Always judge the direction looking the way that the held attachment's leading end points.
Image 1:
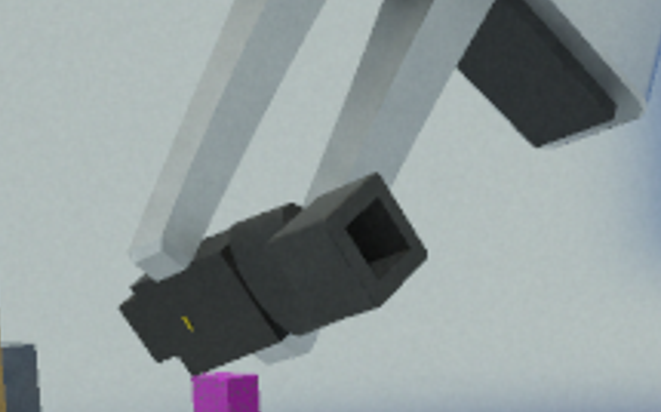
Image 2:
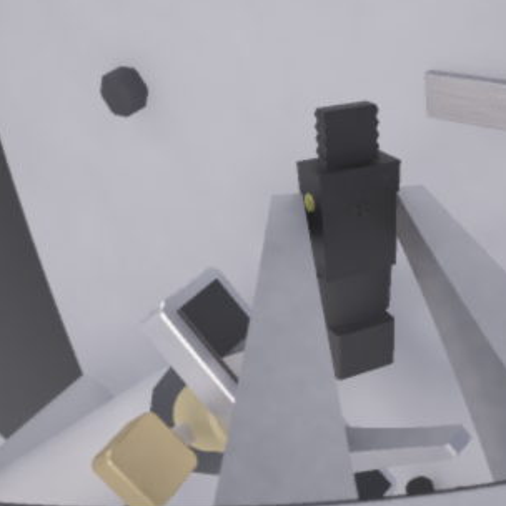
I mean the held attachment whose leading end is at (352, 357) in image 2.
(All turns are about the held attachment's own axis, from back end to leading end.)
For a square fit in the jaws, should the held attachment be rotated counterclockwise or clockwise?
clockwise
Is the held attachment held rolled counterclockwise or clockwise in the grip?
counterclockwise
